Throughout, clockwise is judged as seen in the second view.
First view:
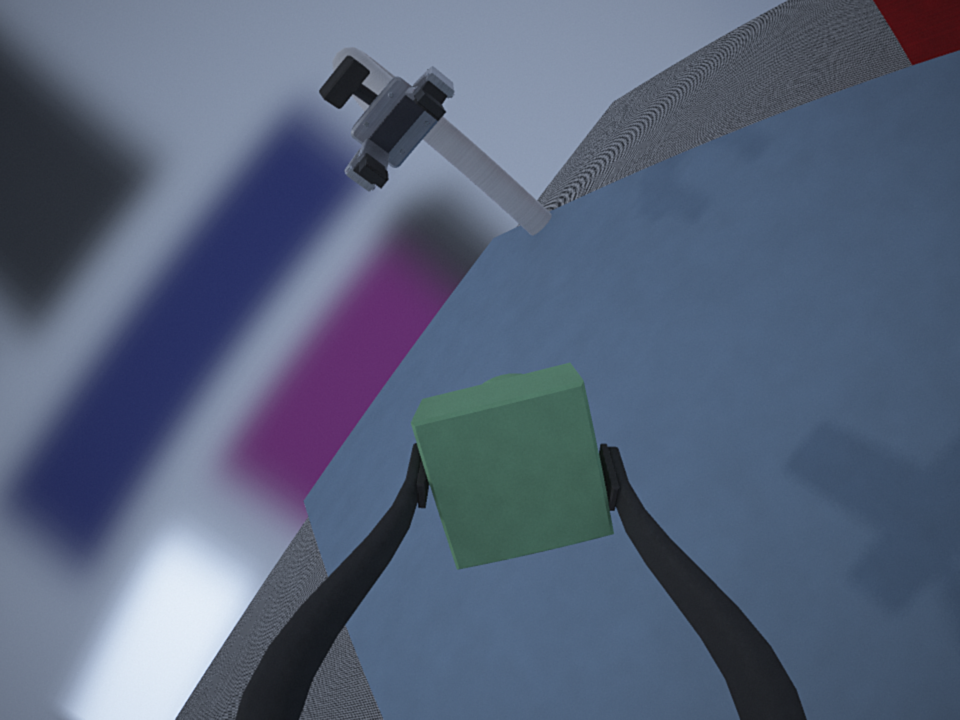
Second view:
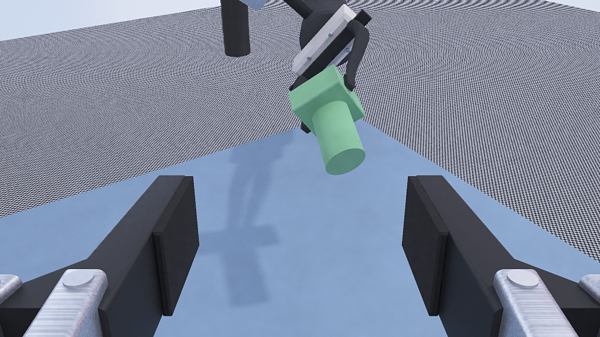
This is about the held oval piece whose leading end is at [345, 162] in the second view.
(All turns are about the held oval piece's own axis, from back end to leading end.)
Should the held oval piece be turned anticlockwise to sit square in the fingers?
yes

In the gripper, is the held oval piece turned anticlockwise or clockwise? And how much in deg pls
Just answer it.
clockwise, 16°

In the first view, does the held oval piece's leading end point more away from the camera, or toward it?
away
